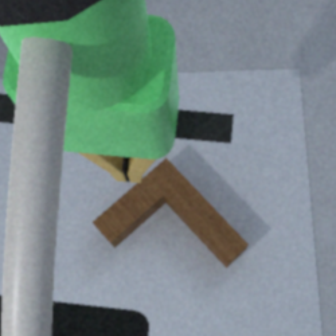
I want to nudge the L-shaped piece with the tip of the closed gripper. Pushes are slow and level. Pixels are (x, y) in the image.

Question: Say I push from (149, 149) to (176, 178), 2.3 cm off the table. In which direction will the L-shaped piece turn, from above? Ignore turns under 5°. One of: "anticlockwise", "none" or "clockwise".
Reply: clockwise
